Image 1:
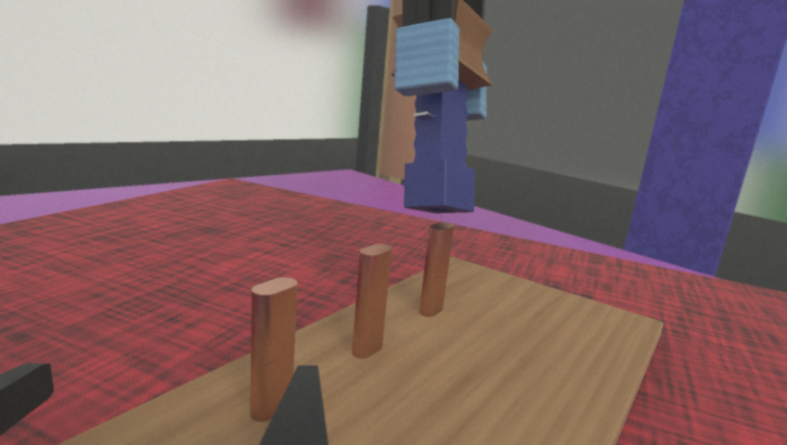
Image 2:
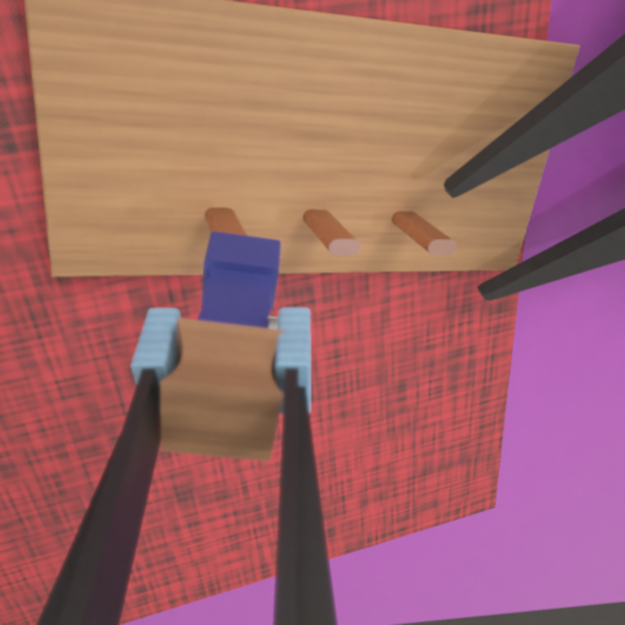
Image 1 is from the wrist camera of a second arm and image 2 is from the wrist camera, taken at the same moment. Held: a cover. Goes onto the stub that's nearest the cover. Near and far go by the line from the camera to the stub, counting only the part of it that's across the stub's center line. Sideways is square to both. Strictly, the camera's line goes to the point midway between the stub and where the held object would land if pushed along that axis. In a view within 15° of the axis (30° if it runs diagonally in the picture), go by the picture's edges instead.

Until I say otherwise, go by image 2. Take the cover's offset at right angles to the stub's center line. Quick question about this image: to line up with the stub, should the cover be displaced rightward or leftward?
It should be displaced leftward.

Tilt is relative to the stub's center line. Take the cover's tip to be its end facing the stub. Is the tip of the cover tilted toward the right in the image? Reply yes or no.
yes

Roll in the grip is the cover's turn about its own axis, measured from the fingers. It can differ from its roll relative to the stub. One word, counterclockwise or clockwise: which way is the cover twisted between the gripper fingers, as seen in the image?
clockwise

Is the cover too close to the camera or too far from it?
Too far

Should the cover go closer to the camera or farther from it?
Closer

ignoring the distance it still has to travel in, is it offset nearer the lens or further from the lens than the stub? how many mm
further from the lens, 1.3 mm

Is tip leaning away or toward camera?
toward

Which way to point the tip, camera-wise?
Away from the camera.
